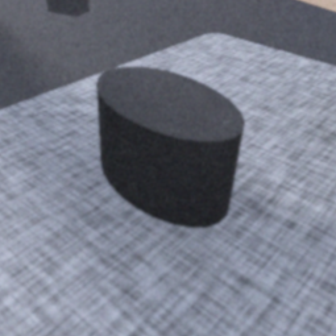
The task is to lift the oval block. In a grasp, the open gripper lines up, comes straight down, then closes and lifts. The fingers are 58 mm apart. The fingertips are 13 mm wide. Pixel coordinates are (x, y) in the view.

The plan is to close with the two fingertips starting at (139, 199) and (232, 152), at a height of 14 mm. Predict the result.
It's held firmly, and lifts cleanly.
